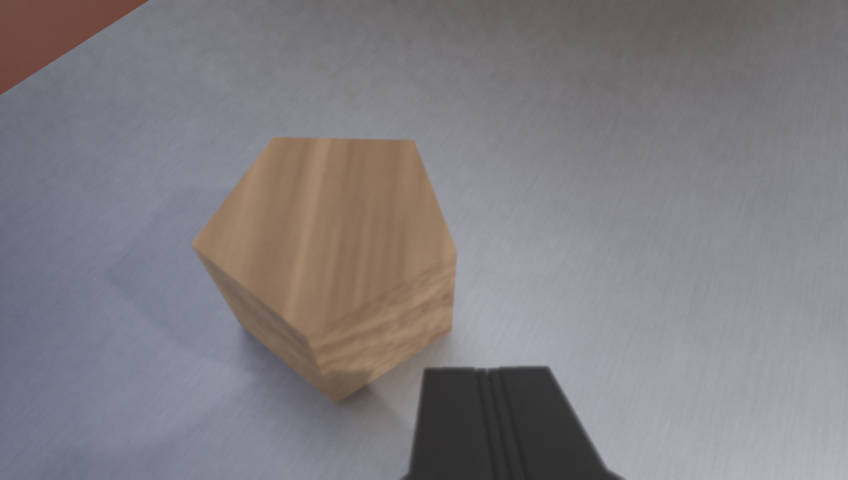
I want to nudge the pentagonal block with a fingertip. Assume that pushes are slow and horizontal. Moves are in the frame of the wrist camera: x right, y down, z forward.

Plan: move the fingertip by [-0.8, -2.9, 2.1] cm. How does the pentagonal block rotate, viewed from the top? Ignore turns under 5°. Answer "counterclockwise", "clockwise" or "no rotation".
counterclockwise

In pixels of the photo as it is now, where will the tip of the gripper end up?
[437, 245]

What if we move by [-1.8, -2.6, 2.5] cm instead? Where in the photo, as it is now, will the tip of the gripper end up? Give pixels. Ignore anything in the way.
[387, 257]

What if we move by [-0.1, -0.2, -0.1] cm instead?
[478, 405]

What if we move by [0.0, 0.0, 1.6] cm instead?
[476, 389]
